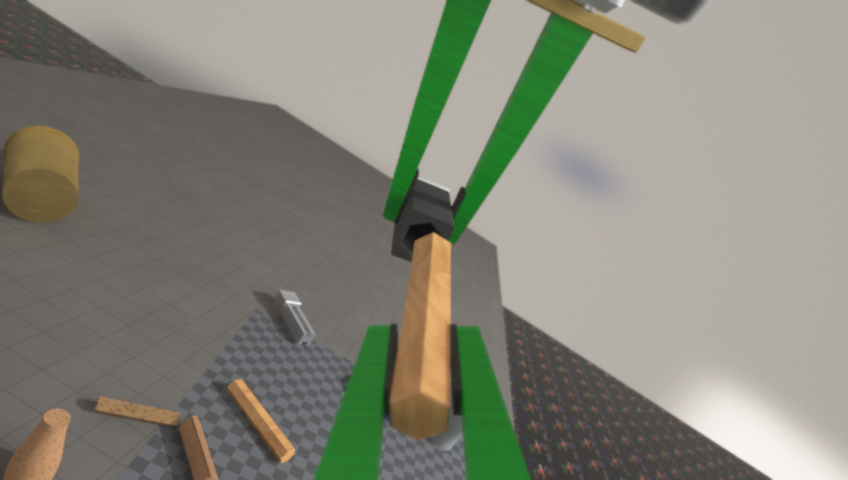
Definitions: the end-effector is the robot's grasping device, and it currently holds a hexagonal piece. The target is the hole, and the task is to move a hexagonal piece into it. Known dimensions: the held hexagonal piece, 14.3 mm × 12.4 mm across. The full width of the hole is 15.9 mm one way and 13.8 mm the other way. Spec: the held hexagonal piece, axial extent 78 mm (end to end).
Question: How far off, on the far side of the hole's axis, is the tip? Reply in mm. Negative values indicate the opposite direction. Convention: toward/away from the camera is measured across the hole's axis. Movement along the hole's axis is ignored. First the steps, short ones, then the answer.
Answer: Tip at (432, 250), hole at (422, 240)
Gap along the axis ≈ 22.5 mm
Pushed straight in, it lands at (431, 224)
Its miss has a component of 15.7 px towards the camera
Scale that way ≈ 2.31 px/mm
Offset = 15.7 / 2.31 = 6.8 mm
=> -6.8
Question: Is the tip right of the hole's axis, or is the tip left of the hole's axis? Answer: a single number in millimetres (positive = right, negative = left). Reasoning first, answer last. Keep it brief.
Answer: Tip at (432, 250), hole at (422, 240)
Gap along the axis ≈ 22.5 mm
Pushed straight in, it lands at (431, 224)
Its miss has a component of 9.5 px right
Scale that way ≈ 2.55 px/mm
Offset = 9.5 / 2.55 = 3.7 mm
=> +3.7
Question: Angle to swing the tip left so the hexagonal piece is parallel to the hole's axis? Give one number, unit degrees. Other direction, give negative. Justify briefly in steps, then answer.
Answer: Tip at (432, 250)
50 mm back along its center line: (425, 336)
If it were straight, that would be at (435, 337)
The difference has a component of 10.0 px left
At about 3.85 px/mm, that's 10.0 / 3.85 = 2.6 mm
Its tail end leans asin(2.6 / 50) = 3° that way, so its tip points right
=> +3
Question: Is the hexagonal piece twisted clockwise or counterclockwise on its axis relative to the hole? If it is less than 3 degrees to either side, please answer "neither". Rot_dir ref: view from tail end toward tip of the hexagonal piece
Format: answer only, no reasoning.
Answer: Counterclockwise
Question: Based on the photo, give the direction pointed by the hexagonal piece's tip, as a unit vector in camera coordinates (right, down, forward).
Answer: [0.05, -0.43, 0.90]
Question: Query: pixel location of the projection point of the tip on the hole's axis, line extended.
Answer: (422, 267)
